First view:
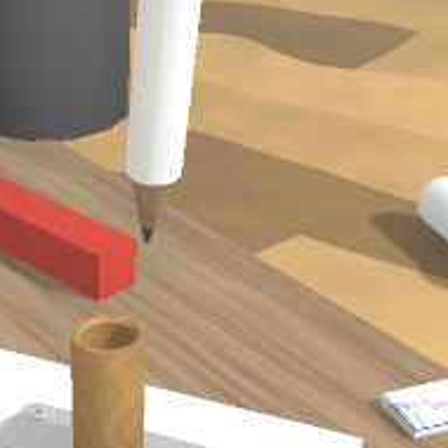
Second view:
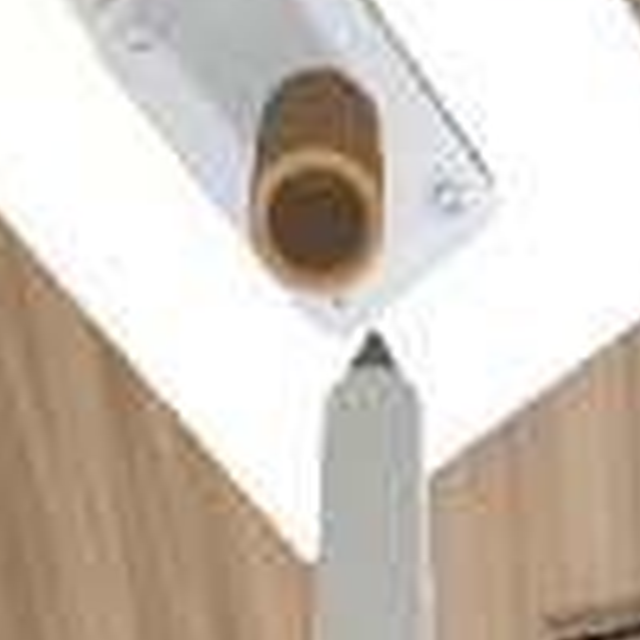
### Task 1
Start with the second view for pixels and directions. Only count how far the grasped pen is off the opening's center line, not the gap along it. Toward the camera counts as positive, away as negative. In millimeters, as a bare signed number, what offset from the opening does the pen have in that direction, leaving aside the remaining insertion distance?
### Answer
-4.2

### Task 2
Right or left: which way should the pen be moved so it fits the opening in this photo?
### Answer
left

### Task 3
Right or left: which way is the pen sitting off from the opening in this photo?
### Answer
right

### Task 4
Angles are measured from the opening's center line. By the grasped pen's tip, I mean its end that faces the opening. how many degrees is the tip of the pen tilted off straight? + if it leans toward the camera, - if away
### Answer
+9°
